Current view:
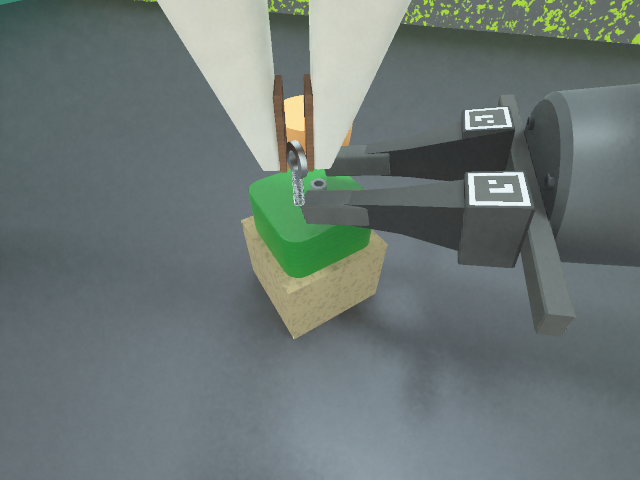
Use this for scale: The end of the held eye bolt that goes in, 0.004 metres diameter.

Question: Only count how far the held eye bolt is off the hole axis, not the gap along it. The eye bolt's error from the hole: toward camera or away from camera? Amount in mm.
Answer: Toward camera, 28.9 mm.
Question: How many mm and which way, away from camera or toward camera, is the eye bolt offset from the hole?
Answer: 28.9 mm toward the camera.
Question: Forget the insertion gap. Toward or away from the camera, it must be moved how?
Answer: Away from the camera
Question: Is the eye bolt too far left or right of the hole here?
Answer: left
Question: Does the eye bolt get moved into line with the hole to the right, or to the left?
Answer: right
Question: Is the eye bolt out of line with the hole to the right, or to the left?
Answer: left
